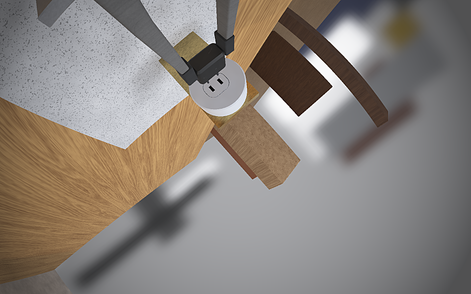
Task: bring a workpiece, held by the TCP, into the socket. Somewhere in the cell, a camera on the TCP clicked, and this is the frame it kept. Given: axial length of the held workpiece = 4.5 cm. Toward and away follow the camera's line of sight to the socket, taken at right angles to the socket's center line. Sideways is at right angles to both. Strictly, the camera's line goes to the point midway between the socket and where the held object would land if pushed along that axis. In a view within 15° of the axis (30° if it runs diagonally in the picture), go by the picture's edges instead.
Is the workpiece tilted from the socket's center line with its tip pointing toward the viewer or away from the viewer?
Away

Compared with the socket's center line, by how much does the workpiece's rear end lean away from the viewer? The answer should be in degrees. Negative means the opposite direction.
-3

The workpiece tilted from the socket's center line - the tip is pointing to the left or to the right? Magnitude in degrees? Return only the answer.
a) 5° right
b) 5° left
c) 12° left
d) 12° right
b

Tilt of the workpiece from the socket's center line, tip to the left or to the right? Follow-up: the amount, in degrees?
Left, 5°

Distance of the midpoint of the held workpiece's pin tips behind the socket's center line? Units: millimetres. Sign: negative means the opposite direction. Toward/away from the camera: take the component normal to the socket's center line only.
0

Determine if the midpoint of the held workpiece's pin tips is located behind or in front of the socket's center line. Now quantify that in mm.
0 mm
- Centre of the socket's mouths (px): x=215, y=84
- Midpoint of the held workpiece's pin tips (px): x=211, y=77
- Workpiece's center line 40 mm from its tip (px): x=206, y=59
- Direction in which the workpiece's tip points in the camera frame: [-0.01, 0.01, 1.00]
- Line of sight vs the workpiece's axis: 23°

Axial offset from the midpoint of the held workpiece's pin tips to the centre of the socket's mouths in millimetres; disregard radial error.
Can't tell exactly at this size: probably 6 to 29 mm. A closer look would settle it.
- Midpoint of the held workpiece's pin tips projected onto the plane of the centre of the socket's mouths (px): x=215, y=85
